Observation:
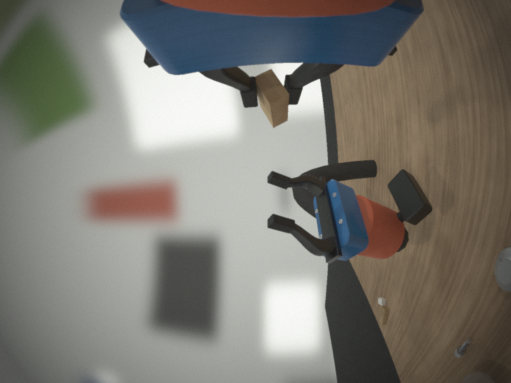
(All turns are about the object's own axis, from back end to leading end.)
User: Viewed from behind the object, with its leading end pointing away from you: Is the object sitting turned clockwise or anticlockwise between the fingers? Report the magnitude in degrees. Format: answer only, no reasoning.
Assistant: Anticlockwise, 24 degrees
